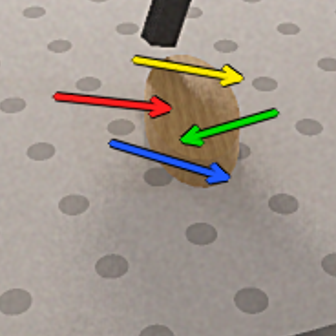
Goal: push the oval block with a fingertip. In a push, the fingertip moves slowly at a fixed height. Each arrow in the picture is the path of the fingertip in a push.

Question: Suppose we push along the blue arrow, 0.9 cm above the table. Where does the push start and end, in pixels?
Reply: From (112, 143) to (225, 177)

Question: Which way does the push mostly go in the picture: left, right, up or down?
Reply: right

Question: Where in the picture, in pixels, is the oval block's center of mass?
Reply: (191, 116)

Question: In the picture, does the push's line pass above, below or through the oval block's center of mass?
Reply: Below it

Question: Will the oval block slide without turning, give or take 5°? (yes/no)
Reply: no
